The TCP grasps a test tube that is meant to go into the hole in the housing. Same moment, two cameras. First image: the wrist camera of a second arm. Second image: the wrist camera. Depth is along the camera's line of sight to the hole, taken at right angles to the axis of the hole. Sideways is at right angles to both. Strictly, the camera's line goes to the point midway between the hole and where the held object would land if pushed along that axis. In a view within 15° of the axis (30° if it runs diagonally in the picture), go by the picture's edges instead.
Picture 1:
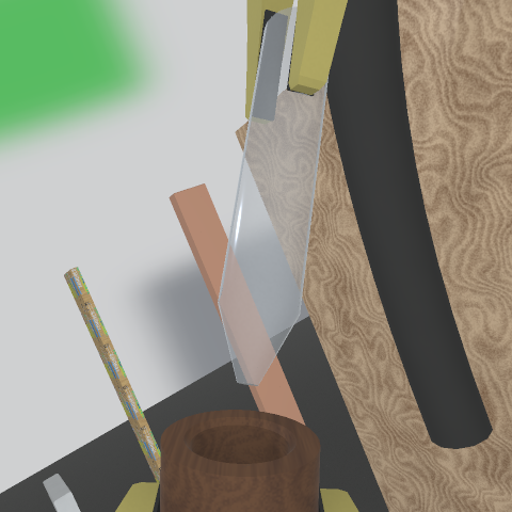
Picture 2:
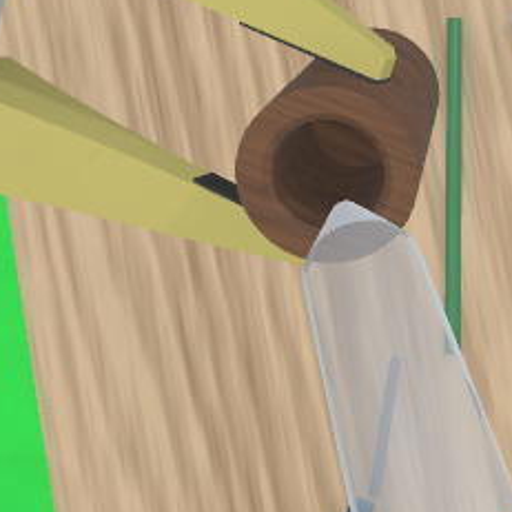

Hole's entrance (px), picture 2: [326, 177]
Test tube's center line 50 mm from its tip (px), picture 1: [276, 183]
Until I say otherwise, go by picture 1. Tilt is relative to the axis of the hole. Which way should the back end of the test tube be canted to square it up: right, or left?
It should be canted left.
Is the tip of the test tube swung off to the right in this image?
No.
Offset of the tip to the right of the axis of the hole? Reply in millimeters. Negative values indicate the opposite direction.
1
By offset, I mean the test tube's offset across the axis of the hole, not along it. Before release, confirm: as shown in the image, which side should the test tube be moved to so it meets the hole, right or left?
Left
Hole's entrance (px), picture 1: [239, 437]
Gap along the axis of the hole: 10 mm
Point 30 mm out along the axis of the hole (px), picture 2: [294, 234]
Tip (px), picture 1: [247, 384]
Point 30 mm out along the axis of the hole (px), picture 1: [242, 296]
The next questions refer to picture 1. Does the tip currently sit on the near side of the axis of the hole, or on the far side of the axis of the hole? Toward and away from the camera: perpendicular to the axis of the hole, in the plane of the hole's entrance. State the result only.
Far side
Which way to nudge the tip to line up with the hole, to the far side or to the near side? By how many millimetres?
Near side, 6 mm
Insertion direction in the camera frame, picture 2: [0.03, -0.29, 0.96]
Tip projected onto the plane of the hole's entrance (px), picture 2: [353, 194]
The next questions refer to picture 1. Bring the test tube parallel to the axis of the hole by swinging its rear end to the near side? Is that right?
Yes
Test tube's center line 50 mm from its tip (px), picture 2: [408, 420]
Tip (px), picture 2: [345, 212]
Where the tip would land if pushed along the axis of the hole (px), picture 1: [246, 427]
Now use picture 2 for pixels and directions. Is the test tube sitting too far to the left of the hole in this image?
No
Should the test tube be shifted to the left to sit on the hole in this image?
Yes
